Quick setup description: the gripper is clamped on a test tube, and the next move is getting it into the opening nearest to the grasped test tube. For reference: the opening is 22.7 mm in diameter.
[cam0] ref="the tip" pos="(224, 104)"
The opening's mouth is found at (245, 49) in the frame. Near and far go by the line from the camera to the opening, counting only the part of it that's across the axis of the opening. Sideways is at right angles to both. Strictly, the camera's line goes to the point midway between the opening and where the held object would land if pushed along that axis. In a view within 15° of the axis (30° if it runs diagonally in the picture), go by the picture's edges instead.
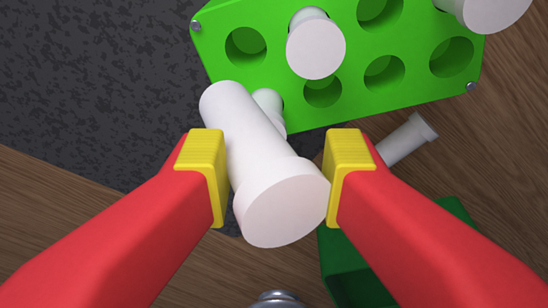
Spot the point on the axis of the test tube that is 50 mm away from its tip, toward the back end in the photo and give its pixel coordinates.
(272, 184)
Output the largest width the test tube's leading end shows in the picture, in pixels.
47 px
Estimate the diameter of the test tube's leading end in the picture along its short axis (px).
42 px
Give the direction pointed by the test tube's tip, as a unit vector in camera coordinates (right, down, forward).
[-0.39, -0.57, 0.72]
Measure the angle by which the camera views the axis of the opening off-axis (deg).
18.4°
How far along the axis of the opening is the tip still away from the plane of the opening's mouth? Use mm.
54 mm
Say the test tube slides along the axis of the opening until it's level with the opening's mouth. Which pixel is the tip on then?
(240, 58)
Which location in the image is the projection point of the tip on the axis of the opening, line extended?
(231, 92)
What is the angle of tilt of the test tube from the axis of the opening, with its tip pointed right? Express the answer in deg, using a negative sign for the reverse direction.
-22.6
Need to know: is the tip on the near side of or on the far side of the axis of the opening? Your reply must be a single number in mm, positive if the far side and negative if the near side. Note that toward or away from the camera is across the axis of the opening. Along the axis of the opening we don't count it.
+6
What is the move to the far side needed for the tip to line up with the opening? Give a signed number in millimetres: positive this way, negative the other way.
-6
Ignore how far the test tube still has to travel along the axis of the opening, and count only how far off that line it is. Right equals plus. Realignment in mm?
1 mm
